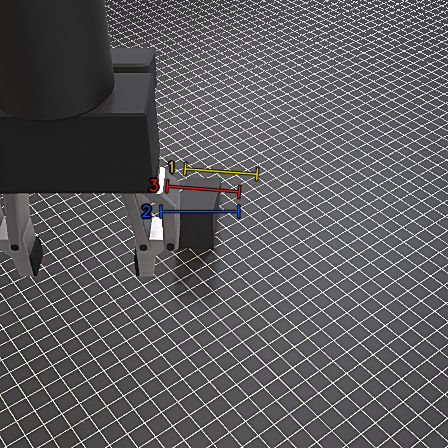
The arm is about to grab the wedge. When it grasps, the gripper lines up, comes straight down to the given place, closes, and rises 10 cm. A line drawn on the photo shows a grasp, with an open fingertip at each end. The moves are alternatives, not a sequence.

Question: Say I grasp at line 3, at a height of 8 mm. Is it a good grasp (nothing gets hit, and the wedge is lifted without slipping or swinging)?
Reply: Yes

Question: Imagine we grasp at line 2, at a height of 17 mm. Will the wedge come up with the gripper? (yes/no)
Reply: yes

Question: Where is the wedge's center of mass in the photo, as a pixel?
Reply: [198, 210]
